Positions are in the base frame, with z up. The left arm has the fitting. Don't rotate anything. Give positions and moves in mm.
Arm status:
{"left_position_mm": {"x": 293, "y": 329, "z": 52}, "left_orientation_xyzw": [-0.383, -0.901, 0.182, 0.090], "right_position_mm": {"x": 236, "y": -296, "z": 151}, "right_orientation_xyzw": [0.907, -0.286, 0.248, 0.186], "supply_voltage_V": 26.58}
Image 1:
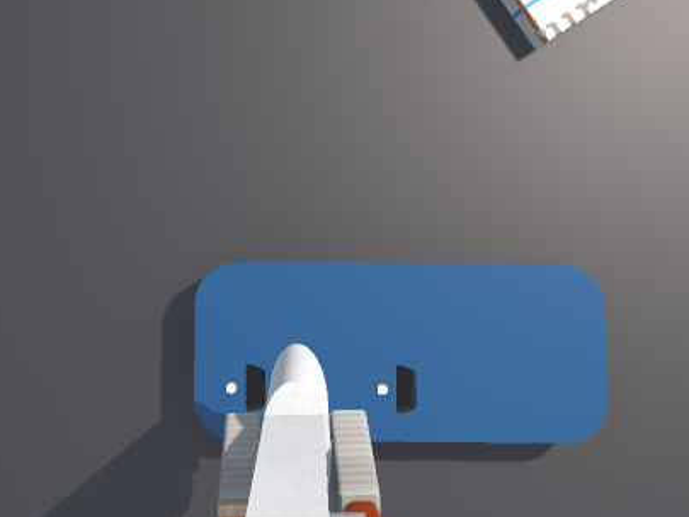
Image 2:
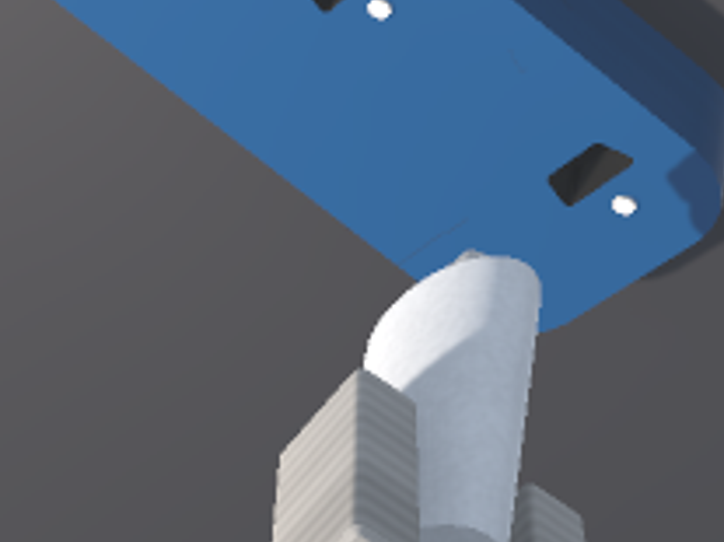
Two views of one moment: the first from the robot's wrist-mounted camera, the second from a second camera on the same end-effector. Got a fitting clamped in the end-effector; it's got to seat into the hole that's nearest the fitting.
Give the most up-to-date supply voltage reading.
26.58 V

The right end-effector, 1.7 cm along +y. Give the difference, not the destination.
{"x": 0, "y": 17, "z": 0}
